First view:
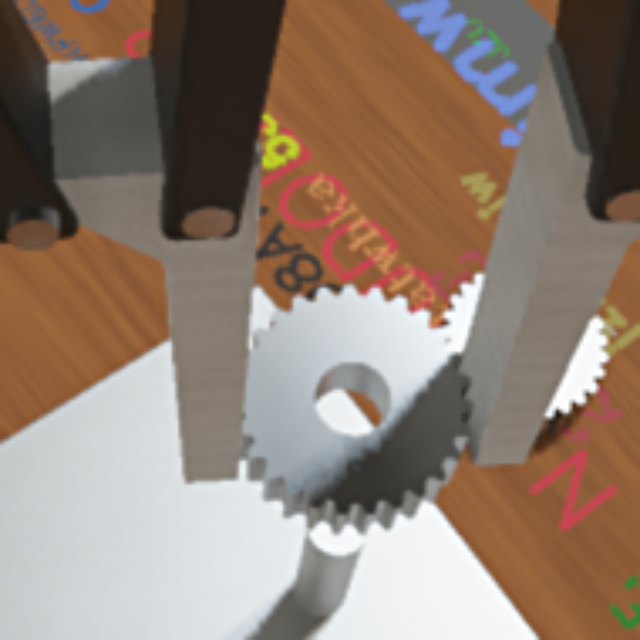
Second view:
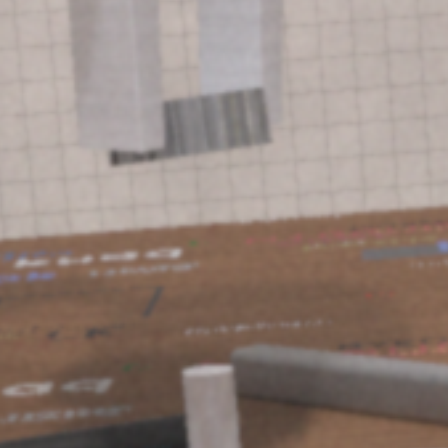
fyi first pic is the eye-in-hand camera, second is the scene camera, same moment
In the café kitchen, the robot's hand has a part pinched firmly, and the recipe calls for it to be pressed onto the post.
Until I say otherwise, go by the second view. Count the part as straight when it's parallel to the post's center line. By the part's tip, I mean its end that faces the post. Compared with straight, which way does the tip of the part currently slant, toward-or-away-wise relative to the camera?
Toward the camera
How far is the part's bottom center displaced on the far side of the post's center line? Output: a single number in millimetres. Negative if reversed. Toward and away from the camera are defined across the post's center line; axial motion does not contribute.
3.2
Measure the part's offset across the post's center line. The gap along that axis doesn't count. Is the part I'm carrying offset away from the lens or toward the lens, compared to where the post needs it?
It's offset away from the lens.
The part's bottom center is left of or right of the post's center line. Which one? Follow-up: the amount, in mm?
0.5 mm right
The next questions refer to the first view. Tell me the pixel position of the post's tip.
(338, 524)
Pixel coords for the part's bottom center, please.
(346, 424)
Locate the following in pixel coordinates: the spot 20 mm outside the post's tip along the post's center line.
(353, 467)
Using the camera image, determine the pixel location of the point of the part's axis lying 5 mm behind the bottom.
(350, 410)
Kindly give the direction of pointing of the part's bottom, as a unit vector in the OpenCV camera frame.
[0.10, 0.22, 0.97]
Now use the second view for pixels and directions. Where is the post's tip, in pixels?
(207, 370)
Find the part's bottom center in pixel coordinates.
(191, 154)
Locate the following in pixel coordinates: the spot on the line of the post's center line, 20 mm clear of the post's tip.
(197, 255)
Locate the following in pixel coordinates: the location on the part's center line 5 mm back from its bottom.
(187, 125)
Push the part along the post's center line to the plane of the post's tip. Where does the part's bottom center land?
(210, 366)
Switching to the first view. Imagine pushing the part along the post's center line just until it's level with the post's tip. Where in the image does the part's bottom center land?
(319, 536)
